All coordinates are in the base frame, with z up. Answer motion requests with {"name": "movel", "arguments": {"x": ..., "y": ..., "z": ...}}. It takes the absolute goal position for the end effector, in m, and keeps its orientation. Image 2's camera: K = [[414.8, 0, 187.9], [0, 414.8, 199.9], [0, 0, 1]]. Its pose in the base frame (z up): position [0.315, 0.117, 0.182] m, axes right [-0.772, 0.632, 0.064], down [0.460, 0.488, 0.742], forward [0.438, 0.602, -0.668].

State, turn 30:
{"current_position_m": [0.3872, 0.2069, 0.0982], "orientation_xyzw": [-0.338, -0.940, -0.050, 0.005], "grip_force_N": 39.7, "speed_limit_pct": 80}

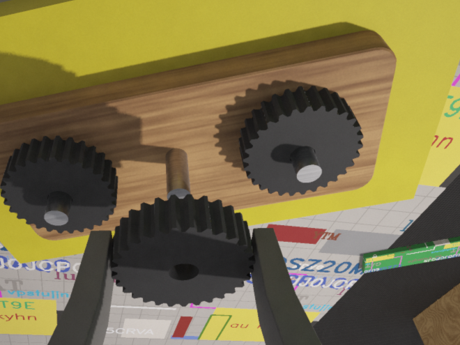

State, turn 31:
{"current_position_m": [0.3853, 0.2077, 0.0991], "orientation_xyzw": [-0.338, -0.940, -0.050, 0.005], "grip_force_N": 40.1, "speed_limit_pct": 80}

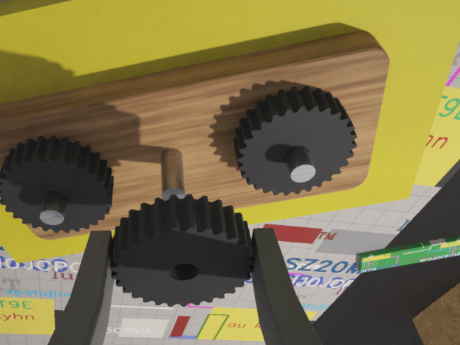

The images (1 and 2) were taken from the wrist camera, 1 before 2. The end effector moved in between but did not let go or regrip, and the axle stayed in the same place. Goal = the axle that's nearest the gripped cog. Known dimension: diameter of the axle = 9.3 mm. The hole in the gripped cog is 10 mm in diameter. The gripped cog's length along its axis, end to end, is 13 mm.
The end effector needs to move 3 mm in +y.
{"name": "movel", "arguments": {"x": 0.3853, "y": 0.2107, "z": 0.0991}}
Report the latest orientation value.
[-0.338, -0.940, -0.050, 0.005]
